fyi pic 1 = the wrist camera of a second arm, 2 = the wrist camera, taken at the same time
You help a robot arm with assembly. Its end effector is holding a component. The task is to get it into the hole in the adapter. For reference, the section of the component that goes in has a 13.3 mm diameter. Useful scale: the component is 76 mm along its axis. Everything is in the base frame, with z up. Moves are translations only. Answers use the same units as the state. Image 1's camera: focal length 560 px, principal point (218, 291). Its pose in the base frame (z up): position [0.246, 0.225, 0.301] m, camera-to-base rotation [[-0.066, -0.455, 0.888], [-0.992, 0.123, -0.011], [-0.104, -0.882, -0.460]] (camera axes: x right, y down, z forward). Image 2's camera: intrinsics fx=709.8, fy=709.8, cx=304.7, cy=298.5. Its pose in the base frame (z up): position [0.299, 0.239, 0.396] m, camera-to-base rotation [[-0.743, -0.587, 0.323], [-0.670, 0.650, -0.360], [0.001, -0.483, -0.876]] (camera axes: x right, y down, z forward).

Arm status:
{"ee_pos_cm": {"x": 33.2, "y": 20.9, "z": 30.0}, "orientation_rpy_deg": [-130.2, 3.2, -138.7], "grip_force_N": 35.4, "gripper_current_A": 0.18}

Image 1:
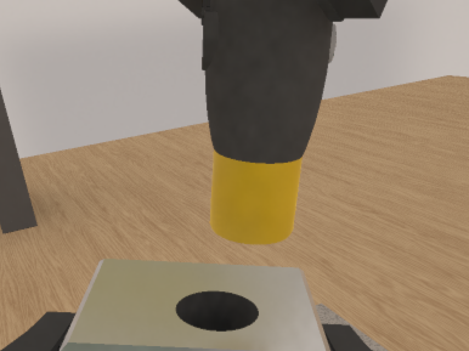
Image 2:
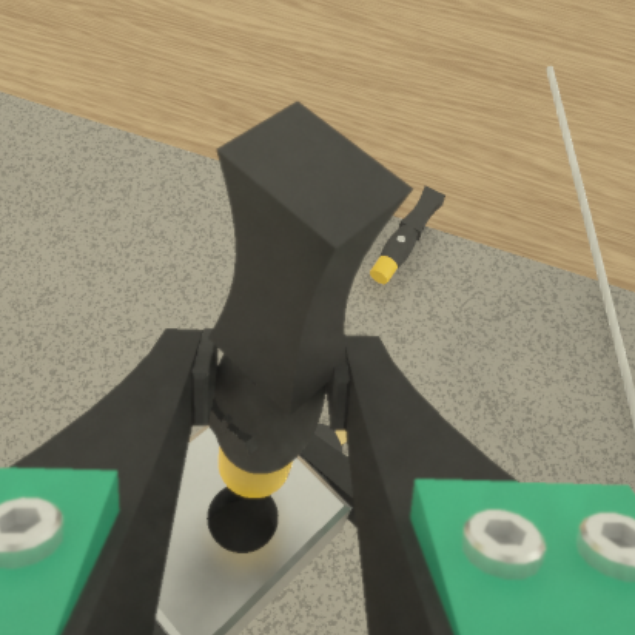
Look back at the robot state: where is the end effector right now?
{"x": 33.2, "y": 20.9, "z": 30.0}
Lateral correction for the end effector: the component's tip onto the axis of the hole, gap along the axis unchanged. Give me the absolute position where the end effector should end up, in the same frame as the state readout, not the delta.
{"x": 32.9, "y": 21.4, "z": 30.1}
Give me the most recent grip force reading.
35.4 N
